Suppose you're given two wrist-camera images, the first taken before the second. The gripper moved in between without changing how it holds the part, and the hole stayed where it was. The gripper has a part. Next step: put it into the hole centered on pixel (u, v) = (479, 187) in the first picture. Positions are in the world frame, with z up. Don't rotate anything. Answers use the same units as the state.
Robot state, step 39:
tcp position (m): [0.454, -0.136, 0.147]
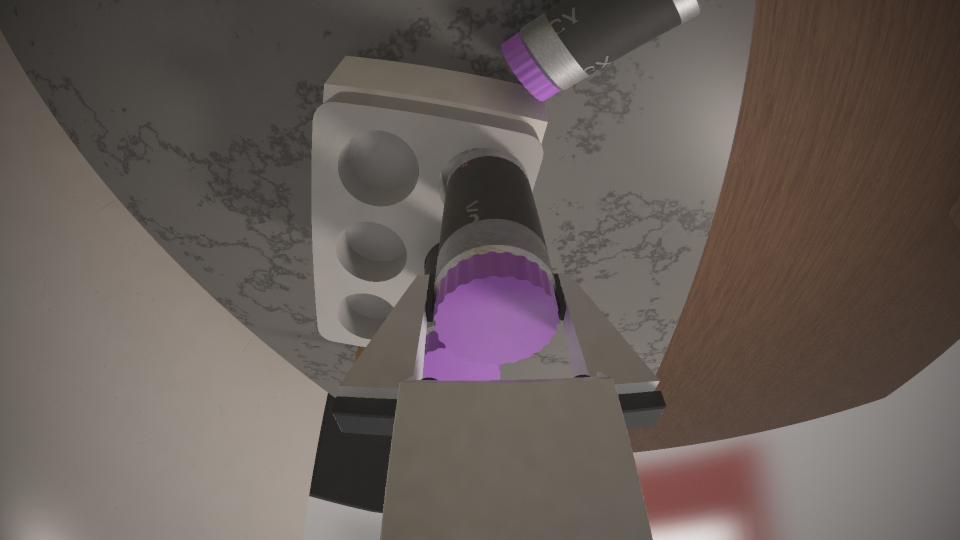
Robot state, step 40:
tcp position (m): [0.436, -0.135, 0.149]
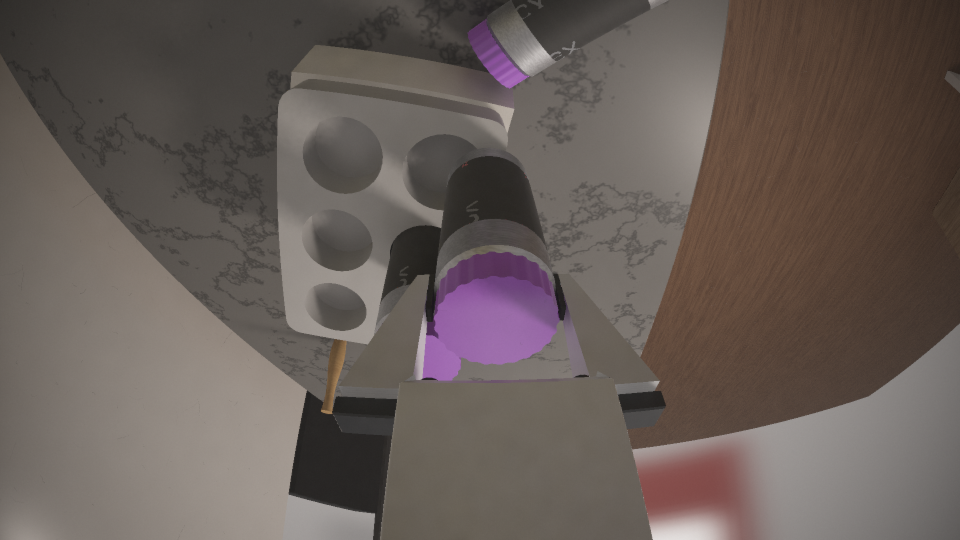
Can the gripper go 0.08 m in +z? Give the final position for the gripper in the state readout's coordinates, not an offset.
[0.436, -0.135, 0.229]
